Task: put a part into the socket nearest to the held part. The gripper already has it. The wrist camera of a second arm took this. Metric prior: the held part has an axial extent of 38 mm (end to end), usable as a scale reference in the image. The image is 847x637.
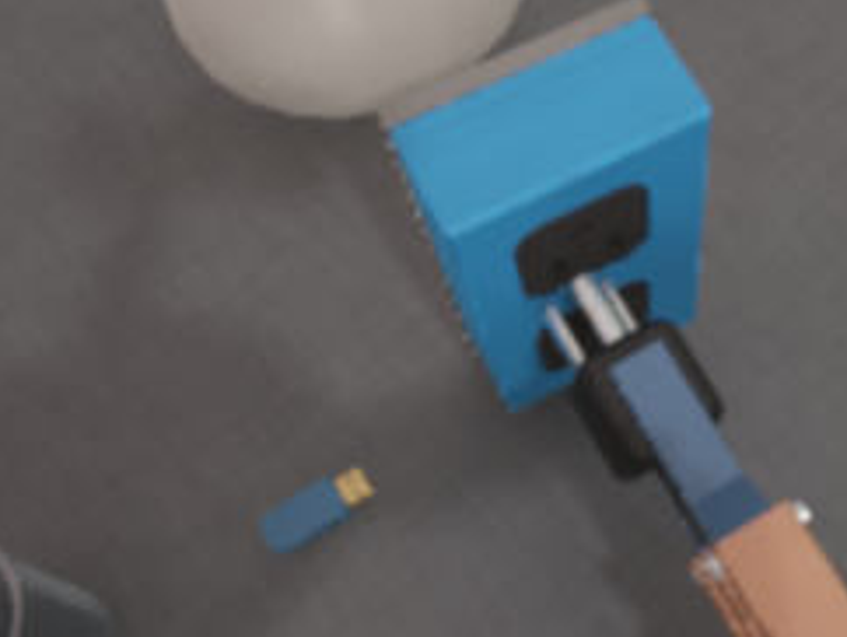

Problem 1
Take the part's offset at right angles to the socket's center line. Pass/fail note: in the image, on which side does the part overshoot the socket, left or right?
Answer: Left
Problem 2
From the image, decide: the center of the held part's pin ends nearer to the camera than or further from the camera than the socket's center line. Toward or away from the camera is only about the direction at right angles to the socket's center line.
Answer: further
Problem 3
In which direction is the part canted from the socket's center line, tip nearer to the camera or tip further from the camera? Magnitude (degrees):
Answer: 8.8 degrees nearer
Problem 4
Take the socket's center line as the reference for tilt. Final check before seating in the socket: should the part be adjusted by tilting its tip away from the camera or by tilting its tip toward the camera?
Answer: It should be adjusted by tilting its tip 8.8° away from the camera.
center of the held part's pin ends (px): (576, 288)
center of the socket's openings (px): (584, 244)
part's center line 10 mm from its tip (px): (601, 329)
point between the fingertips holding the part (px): (635, 375)
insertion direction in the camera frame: [-0.48, -0.79, 0.37]
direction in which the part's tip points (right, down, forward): [-0.51, -0.83, 0.22]
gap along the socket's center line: 3.0 mm
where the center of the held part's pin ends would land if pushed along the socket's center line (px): (570, 277)
